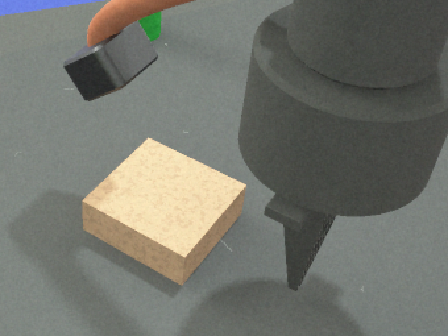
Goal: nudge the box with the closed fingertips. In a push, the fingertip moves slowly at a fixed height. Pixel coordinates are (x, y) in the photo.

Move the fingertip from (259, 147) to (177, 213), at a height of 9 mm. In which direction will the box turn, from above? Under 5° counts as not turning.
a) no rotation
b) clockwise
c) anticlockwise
b
